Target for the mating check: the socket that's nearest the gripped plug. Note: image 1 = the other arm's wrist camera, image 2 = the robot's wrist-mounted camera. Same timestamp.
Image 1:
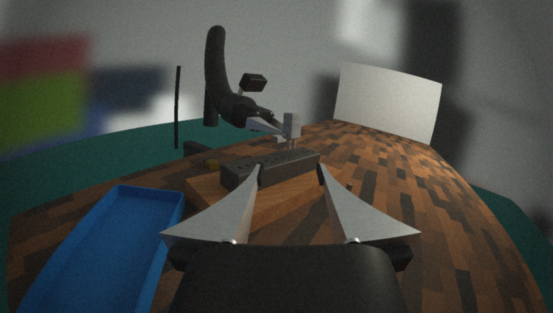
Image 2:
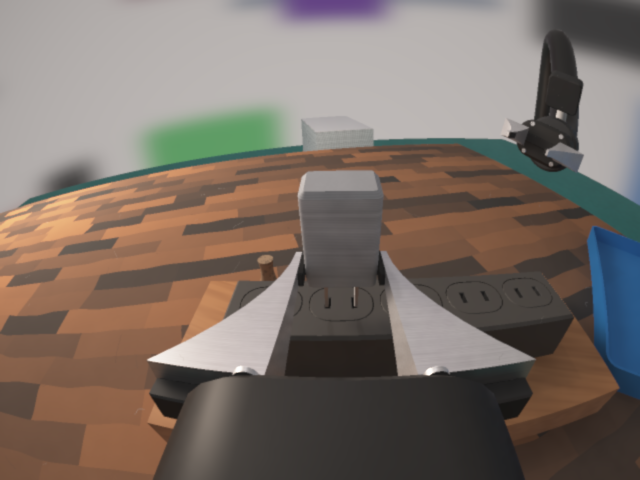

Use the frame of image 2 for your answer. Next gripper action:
Tilt the gripped plug's tail end 7° away from the viewer, pivoting on its tip. Shift the gripped plug 7.8 mm away from the viewer. Then slide it straight in.
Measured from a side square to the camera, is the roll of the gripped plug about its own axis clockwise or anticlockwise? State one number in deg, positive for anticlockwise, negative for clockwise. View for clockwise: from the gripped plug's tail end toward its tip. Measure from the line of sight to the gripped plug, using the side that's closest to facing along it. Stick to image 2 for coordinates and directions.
0
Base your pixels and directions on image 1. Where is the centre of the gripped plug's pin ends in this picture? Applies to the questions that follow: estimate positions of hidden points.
(290, 148)
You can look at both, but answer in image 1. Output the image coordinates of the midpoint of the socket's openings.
(293, 154)
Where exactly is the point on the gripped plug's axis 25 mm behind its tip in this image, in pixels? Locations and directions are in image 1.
(291, 134)
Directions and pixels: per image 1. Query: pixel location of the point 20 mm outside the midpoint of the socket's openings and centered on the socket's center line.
(295, 142)
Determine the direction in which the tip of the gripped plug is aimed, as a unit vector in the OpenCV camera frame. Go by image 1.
[-0.04, 0.97, 0.26]
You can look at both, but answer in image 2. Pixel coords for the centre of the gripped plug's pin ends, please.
(341, 302)
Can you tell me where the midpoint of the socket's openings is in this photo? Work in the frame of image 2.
(341, 302)
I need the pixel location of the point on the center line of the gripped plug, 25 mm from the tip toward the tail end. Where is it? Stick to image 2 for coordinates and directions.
(341, 260)
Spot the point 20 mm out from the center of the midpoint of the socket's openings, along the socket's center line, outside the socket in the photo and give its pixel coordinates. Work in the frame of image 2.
(341, 269)
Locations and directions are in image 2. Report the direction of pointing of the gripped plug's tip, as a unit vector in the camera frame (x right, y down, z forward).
[0.05, 0.79, 0.61]
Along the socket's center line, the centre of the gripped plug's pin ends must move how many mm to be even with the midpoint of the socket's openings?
7.4 mm
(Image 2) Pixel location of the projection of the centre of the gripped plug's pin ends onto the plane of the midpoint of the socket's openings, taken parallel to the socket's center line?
(341, 314)
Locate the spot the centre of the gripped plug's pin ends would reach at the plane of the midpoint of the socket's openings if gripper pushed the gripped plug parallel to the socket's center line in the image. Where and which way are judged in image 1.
(290, 153)
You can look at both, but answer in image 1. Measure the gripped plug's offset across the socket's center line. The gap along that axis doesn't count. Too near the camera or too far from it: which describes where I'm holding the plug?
Too far from it.
